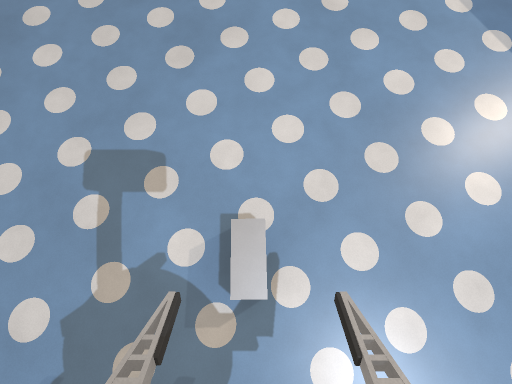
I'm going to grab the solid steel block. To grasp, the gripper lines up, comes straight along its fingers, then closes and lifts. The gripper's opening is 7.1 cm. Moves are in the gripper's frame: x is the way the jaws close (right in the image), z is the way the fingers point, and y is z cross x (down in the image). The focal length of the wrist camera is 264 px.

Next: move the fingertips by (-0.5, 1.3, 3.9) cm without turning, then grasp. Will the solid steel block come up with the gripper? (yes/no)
no

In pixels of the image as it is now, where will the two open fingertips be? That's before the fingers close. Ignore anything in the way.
(191, 261) and (306, 261)

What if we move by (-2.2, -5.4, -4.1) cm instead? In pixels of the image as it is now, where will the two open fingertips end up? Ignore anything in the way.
(12, 270) and (316, 270)

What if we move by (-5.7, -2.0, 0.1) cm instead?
(43, 261) and (206, 261)

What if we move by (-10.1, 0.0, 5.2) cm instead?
(44, 231) and (155, 231)

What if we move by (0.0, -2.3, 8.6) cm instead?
(207, 177) and (306, 176)
